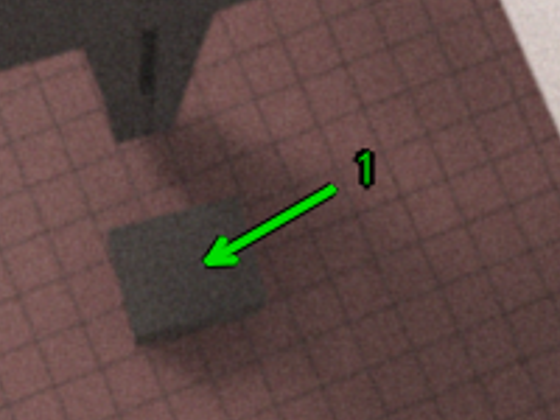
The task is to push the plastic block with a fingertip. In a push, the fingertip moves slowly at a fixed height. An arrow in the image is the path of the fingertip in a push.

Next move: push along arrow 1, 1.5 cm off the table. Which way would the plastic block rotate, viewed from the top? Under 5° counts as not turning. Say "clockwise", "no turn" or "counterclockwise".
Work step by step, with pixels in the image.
The push goes from (331, 189) to (209, 261).
In the image, it goes mostly left.
The center of mass is at (185, 273).
The push's line passes through the center of mass.
Pushing left, through the center of mass, slides it with almost no turn.
Answer: no turn
